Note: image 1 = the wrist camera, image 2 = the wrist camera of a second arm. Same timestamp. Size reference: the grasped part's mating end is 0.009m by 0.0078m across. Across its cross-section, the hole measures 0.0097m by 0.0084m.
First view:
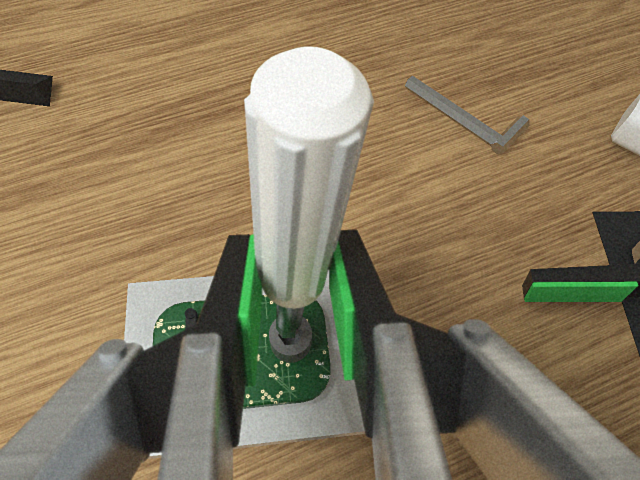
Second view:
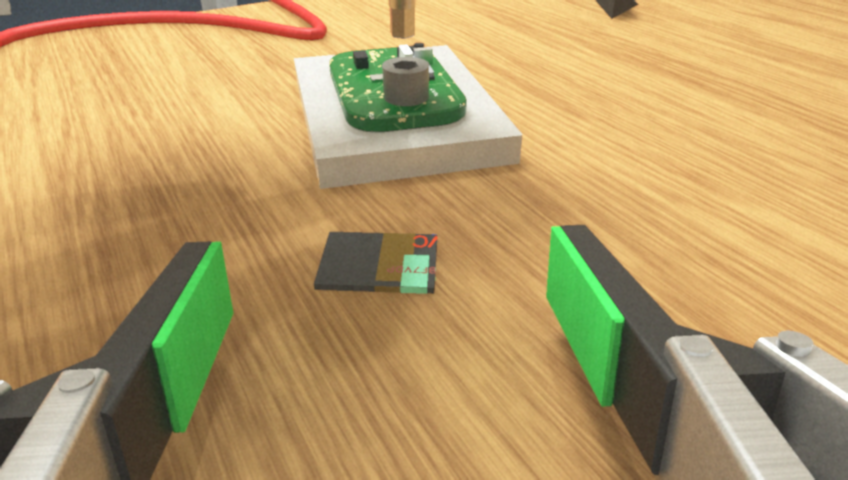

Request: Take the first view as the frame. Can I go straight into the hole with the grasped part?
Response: No. Swing the grasped part's back end 2.5 degrees left, pivoting on its bottom. Twist it 2.7 degrees counterclockwise, as seen from its back end. Shift the grasped part 1 mm right and 1 mm away from the camera. Then slide it straight in.
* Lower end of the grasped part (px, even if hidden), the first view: (288, 327)
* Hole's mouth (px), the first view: (290, 333)
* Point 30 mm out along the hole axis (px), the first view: (289, 307)
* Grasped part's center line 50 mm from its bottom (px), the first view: (293, 272)
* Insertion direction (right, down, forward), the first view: [-0.04, 0.46, 0.89]
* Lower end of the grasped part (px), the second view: (402, 35)
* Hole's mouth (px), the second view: (405, 64)
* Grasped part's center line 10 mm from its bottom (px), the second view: (402, 5)
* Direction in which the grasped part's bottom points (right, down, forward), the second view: [-0.01, 0.78, 0.63]
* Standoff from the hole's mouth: 10 mm
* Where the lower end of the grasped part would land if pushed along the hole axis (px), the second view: (403, 64)
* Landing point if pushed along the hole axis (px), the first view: (288, 335)
